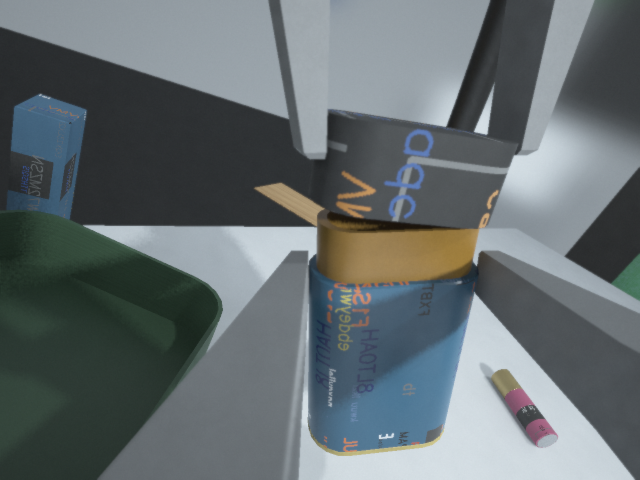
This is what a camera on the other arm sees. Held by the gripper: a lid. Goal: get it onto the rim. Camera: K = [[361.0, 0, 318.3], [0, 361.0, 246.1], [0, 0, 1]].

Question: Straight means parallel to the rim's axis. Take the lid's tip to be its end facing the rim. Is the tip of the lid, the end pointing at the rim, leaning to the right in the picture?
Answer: No
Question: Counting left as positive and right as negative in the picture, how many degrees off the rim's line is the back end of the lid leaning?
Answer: -8°
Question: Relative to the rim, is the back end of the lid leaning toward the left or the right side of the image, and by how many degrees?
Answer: Toward the right side, 8 degrees
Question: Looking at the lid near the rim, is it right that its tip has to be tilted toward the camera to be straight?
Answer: No
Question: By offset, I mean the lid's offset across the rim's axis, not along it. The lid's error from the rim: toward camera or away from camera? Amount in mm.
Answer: Toward camera, 3.7 mm.
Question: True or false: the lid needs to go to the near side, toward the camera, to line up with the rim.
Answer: False
